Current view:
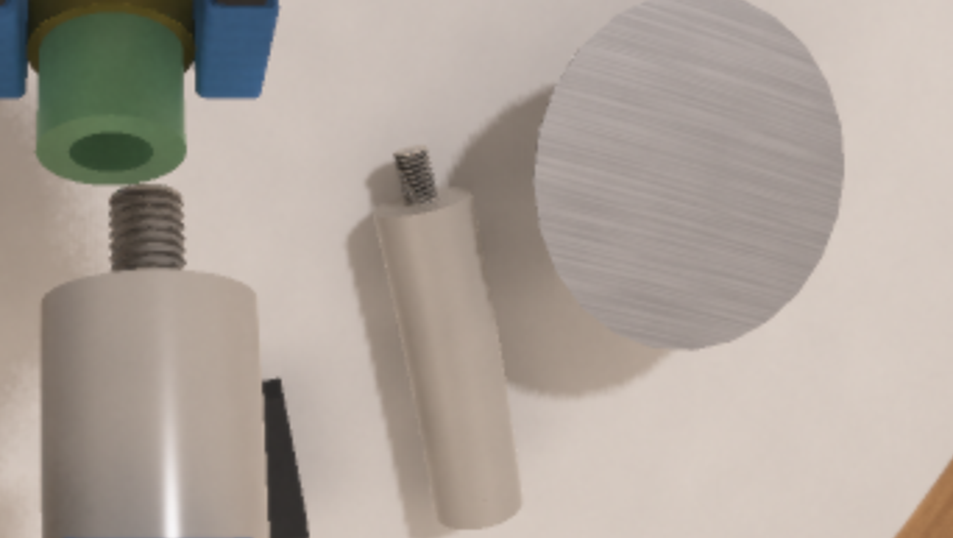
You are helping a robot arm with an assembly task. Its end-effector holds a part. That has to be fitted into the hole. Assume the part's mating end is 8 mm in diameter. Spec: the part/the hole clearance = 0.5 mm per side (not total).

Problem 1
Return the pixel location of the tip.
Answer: (145, 197)
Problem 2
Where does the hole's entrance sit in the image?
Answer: (111, 152)
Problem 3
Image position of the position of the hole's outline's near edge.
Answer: (110, 132)
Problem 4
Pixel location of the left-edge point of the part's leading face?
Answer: (109, 198)
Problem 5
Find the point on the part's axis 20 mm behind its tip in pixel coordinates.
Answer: (151, 384)
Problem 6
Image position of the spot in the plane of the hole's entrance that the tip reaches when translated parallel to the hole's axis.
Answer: (145, 153)
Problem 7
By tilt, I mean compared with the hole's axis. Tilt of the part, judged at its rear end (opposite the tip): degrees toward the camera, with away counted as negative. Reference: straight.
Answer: -2°
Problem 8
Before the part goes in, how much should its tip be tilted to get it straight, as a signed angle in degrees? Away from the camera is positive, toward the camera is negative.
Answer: +2°
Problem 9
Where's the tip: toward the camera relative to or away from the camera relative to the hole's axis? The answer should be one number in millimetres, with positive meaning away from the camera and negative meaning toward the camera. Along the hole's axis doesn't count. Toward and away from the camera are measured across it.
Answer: 0
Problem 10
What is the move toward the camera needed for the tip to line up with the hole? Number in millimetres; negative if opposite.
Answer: 0
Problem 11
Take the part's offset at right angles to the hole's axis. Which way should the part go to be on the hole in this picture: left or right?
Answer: left
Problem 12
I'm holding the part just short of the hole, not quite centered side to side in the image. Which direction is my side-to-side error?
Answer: Rightward.
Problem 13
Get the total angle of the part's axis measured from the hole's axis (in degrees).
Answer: 2
